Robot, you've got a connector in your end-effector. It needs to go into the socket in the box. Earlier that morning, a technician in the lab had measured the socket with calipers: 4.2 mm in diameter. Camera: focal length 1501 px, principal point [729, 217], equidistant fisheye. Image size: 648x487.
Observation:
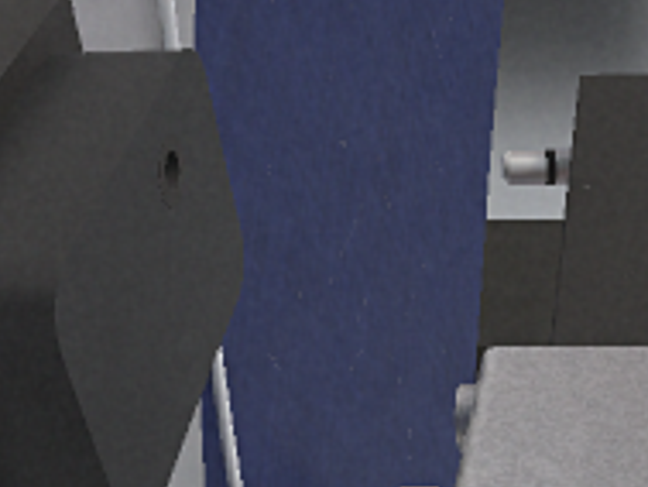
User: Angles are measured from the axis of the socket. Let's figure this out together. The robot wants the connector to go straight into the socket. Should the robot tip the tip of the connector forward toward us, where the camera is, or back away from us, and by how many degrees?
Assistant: Back away from us, 10.8 degrees.

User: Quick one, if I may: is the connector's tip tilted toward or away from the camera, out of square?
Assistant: Toward
